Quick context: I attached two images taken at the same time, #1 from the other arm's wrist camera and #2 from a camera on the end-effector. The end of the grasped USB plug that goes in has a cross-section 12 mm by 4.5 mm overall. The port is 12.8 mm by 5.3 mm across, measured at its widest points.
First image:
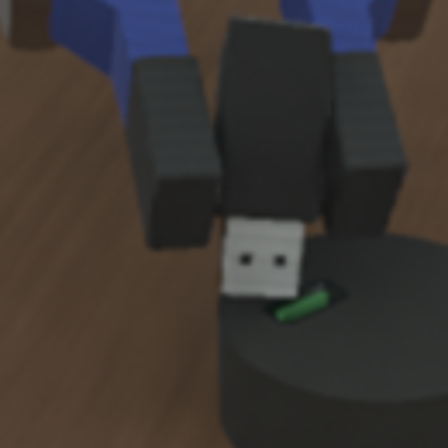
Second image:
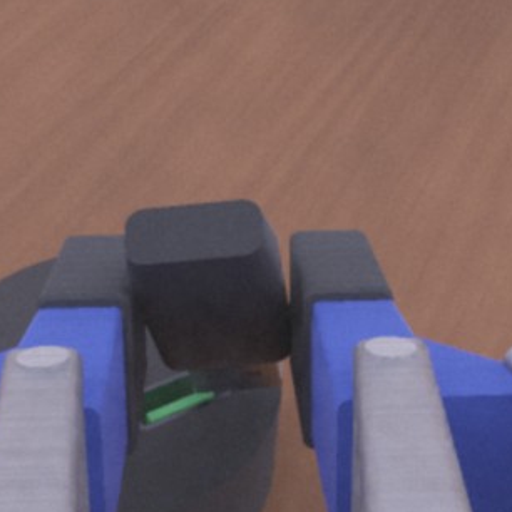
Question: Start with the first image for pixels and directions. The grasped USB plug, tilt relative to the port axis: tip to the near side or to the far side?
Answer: Near side
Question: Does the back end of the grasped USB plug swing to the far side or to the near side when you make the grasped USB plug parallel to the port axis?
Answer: Near side
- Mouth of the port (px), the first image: [305, 301]
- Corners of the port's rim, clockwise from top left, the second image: [126, 399], [209, 365], [227, 391], [143, 427]
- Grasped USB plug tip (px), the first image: [256, 293]
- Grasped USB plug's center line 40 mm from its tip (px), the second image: [194, 234]
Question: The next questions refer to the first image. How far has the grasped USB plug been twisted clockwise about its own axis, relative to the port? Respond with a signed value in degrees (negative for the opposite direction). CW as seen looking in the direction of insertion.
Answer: 28
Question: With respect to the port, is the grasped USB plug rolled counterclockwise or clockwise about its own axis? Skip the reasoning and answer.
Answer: Clockwise
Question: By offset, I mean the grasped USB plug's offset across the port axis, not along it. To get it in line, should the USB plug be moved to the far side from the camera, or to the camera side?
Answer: To the far side from the camera, 2.9 mm.
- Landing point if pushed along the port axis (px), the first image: [256, 310]
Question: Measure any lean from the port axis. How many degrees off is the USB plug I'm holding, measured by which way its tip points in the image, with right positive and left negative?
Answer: -5°
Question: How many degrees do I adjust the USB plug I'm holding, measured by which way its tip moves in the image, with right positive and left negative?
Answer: 5°
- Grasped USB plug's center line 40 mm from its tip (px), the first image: [280, 27]
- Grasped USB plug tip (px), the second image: [238, 375]
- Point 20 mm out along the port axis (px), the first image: [308, 189]
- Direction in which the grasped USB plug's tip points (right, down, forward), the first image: [-0.13, 0.93, 0.33]
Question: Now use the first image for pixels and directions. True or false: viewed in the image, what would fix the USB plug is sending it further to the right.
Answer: True
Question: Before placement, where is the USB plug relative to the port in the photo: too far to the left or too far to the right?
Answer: It's too far to the left.
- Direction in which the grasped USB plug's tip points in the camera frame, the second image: [0.08, 0.49, 0.87]
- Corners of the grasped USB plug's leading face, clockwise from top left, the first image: [214, 287], [289, 291], [297, 298], [221, 294]
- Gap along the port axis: 3.2 mm
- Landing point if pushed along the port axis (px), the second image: [237, 390]
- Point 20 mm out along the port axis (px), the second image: [177, 294]
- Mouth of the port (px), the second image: [177, 395]
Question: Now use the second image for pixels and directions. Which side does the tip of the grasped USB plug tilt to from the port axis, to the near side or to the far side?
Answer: Far side
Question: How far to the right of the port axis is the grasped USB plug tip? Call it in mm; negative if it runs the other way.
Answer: 8.2
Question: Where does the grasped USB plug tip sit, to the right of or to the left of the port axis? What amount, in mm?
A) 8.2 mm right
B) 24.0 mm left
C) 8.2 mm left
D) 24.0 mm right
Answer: A
